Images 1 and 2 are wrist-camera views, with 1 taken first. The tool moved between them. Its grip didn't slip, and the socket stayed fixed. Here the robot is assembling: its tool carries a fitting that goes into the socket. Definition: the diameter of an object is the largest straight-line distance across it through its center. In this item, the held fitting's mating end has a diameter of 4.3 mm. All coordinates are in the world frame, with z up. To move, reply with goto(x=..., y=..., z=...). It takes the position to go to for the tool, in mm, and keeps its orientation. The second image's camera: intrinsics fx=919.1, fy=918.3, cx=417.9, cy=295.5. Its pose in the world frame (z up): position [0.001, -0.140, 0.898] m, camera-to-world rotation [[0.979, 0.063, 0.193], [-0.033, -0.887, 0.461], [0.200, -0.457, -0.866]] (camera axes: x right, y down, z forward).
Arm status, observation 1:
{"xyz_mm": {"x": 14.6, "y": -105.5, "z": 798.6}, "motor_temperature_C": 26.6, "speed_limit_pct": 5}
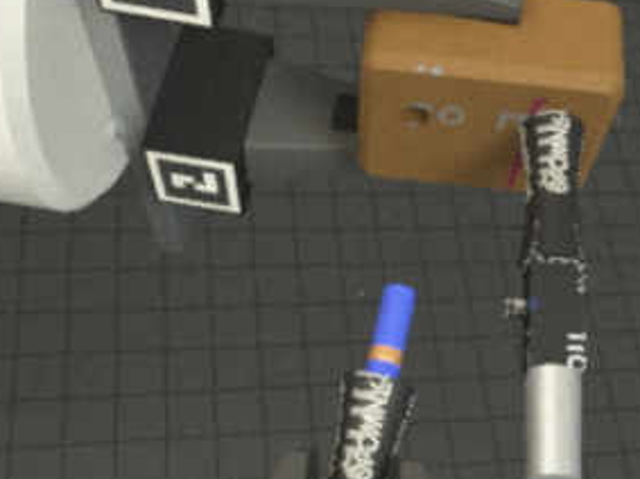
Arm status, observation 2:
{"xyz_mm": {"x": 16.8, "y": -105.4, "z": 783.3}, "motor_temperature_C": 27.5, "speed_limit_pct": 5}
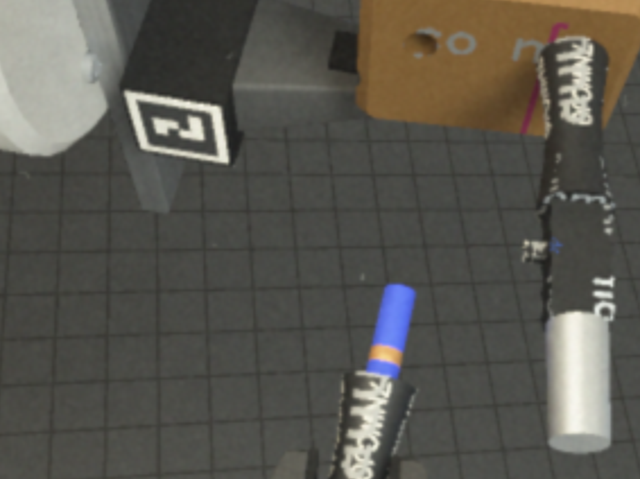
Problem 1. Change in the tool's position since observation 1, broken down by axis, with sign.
{"x": 2.2, "y": 0.1, "z": -15.3}

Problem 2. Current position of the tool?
{"x": 16.8, "y": -105.4, "z": 783.3}
